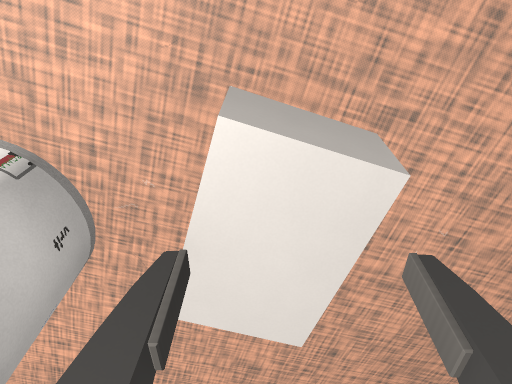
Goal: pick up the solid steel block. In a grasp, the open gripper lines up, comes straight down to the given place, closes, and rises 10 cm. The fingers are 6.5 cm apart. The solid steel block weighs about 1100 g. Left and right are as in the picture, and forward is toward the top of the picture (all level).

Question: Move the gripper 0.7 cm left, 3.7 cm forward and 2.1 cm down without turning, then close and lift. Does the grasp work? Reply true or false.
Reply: false

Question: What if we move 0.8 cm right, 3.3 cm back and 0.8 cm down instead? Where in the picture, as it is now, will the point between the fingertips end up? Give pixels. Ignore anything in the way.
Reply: (311, 312)

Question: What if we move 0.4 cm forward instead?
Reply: (296, 252)

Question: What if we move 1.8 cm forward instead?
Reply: (300, 213)
